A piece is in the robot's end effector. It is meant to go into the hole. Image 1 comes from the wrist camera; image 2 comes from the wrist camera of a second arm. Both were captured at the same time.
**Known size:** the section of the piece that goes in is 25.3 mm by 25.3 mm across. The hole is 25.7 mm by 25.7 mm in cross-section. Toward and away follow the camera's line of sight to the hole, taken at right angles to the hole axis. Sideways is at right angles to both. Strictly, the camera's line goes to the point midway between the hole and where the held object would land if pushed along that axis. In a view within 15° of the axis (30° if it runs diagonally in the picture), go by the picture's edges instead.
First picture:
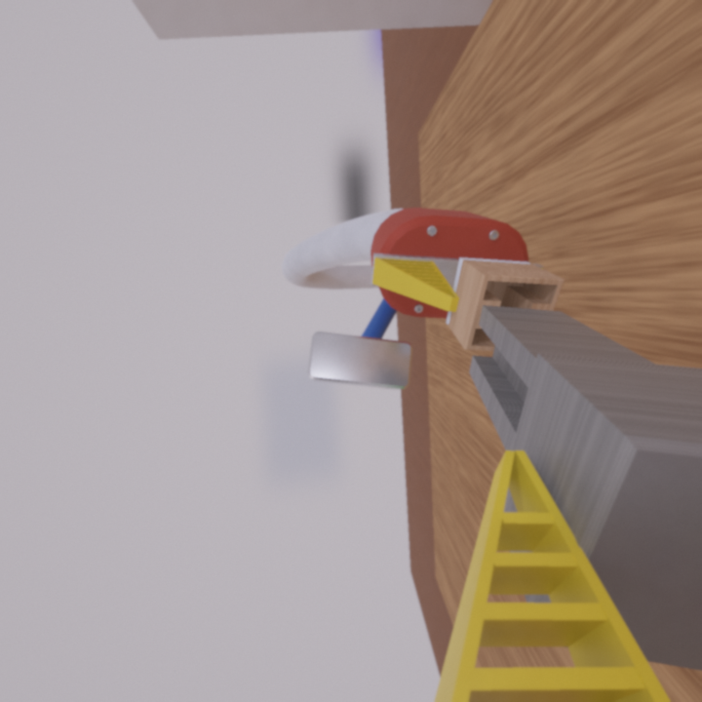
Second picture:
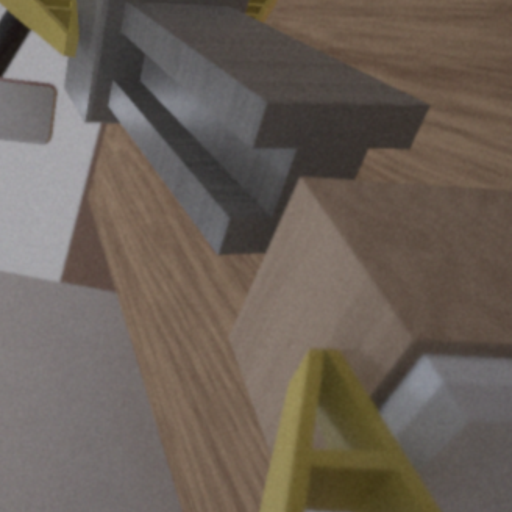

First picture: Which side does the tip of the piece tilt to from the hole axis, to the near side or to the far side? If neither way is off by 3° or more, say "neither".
Far side
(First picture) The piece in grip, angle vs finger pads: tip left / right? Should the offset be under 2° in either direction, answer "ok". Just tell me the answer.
Right
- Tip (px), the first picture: (512, 343)
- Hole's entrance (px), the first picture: (512, 316)
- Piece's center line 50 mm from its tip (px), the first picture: (586, 421)
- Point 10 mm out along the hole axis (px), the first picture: (525, 327)
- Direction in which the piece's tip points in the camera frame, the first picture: [0.12, -0.36, 0.93]
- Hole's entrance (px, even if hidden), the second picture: (366, 270)
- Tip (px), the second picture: (319, 183)
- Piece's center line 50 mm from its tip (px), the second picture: (182, 70)
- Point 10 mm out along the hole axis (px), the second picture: (333, 222)
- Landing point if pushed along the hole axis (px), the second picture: (358, 237)
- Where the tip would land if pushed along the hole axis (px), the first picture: (499, 329)
